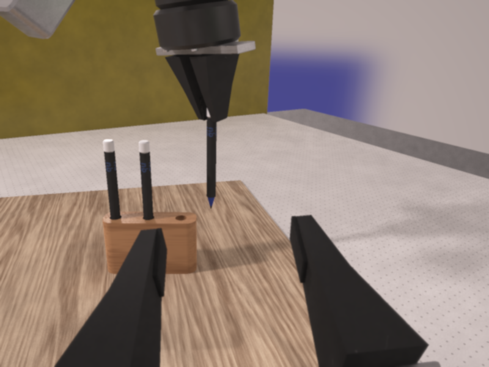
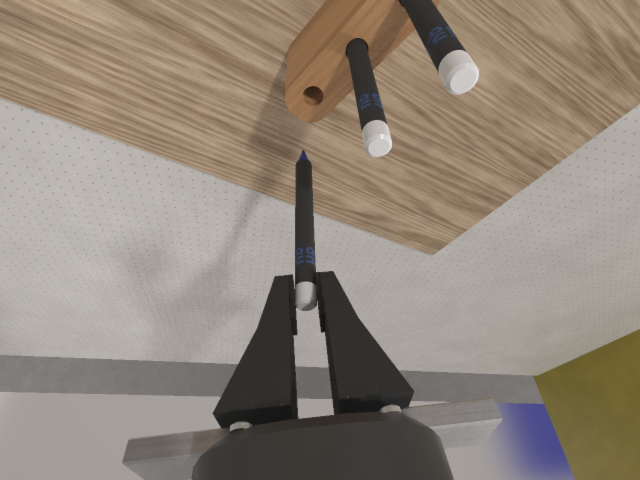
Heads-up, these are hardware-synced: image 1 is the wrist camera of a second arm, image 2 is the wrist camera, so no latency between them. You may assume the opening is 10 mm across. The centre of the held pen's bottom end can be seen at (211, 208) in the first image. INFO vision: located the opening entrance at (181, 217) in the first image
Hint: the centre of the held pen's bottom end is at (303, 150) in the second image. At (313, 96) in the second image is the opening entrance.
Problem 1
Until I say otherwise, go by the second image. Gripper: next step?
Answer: Move the held pen 0.005 m right and 0.030 m towards the camera. Then push it straight in.
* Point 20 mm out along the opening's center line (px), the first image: (180, 196)
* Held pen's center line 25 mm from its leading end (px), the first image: (211, 183)
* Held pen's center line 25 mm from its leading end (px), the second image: (303, 181)
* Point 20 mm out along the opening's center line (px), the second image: (313, 119)
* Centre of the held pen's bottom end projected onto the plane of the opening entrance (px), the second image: (303, 148)
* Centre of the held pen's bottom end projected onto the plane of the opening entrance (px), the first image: (211, 210)
